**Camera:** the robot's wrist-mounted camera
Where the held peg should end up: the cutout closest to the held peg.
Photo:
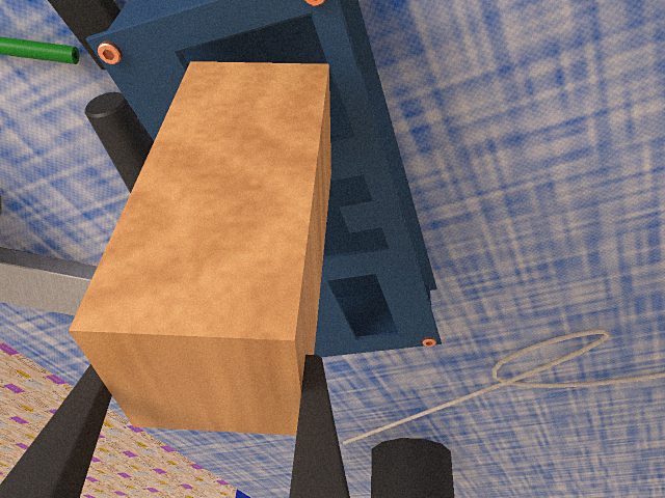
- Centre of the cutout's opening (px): [269, 96]
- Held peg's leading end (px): [266, 121]
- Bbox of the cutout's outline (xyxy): [178, 16, 351, 160]
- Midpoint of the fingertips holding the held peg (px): [213, 354]
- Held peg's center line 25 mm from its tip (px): [254, 171]
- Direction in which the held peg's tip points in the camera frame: [0.06, -0.74, 0.67]
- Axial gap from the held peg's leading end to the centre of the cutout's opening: 7 mm
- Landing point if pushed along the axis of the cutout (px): [269, 109]
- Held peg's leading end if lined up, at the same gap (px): [266, 108]
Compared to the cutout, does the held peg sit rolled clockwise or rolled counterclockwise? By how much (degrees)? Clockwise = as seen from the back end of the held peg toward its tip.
17° clockwise
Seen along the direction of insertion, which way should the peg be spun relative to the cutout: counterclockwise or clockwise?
It should be spun counterclockwise.
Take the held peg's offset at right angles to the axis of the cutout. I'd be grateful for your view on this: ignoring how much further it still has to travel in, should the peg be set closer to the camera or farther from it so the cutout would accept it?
closer
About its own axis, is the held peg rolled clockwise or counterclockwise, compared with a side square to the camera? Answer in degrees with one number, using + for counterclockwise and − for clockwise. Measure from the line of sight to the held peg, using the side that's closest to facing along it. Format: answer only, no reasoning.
17
